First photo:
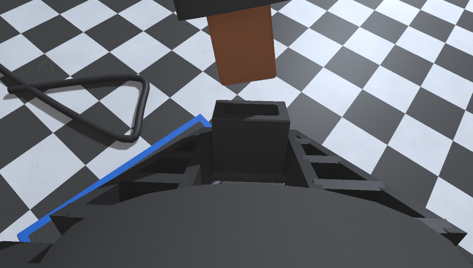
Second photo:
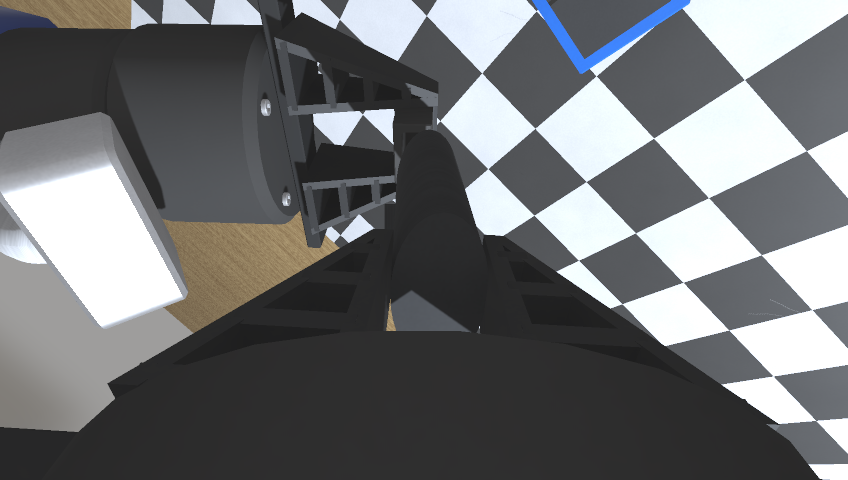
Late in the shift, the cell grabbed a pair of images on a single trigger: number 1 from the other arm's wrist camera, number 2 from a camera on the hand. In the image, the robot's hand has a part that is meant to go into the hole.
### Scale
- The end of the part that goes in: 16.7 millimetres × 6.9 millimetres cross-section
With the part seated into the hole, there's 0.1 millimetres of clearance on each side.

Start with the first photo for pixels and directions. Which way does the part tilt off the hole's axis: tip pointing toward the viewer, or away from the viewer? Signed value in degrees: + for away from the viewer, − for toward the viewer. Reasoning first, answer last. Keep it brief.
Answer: If it were straight, the part would be seen about 69° from end-on
It's seen about 73° from end-on
Its tail end leans 73 - 69 = 4° away from the viewer, so its tip points toward the viewer
Answer: -4

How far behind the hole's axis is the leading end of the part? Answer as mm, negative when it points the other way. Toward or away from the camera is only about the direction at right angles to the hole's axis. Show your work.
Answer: The first photo: tip at (248, 78), hole at (250, 109)
The second photo: tip at (424, 165), hole at (412, 156)
Let g be the gap along the axis, d the offset away from the first photo's camera, and s the offset to the right in the first photo
s ≈ -1.0 mm
In the first photo it looks 9.1 mm out along the axis: 0.88 g + 0.47 d = 9.1
In the second photo it looks 4.3 mm across the axis (right is positive): 1.0 d + 0.1 s = 4.3
Solving: g = 8.0 mm, d = 4.4 mm
Answer: +4.4

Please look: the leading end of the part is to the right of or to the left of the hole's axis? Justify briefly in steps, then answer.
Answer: Tip at (248, 78), hole at (250, 109)
Gap along the axis ≈ 8.0 mm
Pushed straight in, it lands at (247, 102)
Its miss has a component of 3.2 px to the left
Scale that way ≈ 3.21 px/mm
Offset = 3.2 / 3.21 = 1.0 mm
Answer: left

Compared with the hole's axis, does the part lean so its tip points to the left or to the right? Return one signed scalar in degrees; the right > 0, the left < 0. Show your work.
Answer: Tip at (248, 78)
20 mm back along its center line: (237, 4)
If it were straight, that would be at (251, 3)
The difference has a component of 14.1 px to the left
At about 3.86 px/mm, that's 14.1 / 3.86 = 3.7 mm
Its tail end leans asin(3.7 / 20) = 11° that way, so its tip points to the right
Answer: +11

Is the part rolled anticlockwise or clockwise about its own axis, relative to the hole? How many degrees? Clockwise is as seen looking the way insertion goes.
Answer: clockwise, 1 deg
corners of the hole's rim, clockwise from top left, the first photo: (223, 103), (277, 104), (279, 115), (221, 114)
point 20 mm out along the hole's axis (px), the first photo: (253, 40)
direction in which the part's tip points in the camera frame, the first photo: [0.17, 0.86, 0.49]
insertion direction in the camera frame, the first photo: [0.00, 0.83, 0.56]
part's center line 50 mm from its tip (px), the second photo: (432, 239)
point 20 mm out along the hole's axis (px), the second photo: (408, 187)
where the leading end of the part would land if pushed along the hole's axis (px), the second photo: (425, 153)
